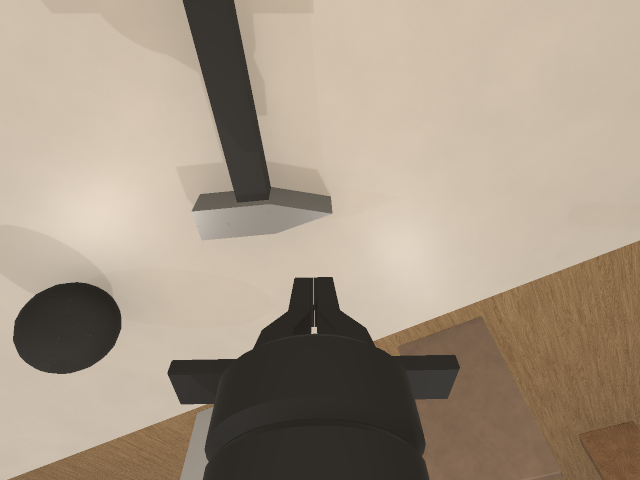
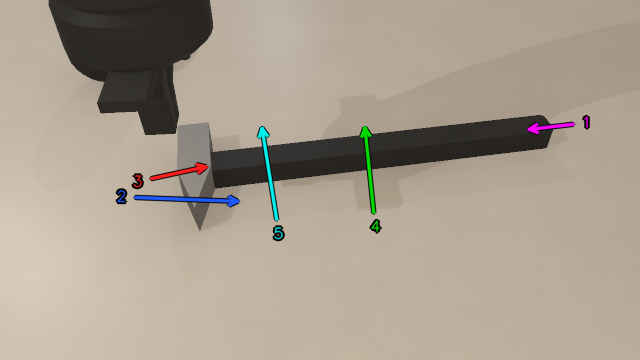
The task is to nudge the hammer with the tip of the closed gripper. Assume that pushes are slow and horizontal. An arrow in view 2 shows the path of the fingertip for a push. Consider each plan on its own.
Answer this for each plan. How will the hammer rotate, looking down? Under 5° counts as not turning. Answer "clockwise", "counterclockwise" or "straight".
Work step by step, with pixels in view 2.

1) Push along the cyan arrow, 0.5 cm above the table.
Center of mass: (227, 163)
Path: (276, 219) to (262, 128)
Looking along the push, its line passes 2.6 cm right of the center of mass.
Pushing on the right turns it counterclockwise.
Answer: counterclockwise

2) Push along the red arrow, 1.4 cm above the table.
Center of mass: (227, 163)
Path: (151, 178) to (205, 166)
Looking along the push, its line passes 0.4 cm right of the center of mass.
That leaves almost no lever to turn it.
Answer: straight

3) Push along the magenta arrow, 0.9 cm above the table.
Center of mass: (227, 163)
Path: (572, 124) to (529, 129)
The line of the push goes through the center of mass.
That leaves almost no lever to turn it.
Answer: straight
